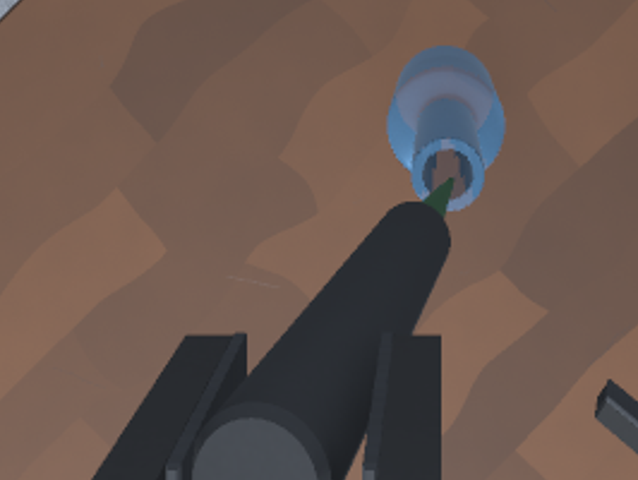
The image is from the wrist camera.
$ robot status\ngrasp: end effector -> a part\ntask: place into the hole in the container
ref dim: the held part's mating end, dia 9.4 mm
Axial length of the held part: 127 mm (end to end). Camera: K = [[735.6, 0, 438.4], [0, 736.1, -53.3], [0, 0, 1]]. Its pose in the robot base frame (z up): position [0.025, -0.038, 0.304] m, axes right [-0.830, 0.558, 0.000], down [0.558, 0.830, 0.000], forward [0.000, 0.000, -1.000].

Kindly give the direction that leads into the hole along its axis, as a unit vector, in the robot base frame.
[0.00, 0.00, -1.00]
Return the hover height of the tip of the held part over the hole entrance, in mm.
0 mm
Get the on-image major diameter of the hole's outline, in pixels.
51 px
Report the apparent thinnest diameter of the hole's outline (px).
51 px
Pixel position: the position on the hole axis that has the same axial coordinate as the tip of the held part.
(447, 174)
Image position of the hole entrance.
(447, 174)
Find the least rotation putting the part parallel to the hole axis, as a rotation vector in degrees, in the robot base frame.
[-9, -5, 0]
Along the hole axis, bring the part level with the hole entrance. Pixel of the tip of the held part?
(450, 180)
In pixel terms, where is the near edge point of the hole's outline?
(446, 148)
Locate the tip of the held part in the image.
(451, 181)
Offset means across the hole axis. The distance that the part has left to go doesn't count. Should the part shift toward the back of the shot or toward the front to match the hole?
Toward the front
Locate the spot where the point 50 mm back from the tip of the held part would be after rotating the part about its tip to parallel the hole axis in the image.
(455, 261)
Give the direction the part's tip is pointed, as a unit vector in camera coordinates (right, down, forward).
[0.17, 0.08, 0.98]
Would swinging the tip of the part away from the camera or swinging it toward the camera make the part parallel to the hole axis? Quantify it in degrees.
Toward, 5°
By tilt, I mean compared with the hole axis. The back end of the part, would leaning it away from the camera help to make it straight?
Yes
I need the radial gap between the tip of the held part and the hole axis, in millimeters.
2 mm
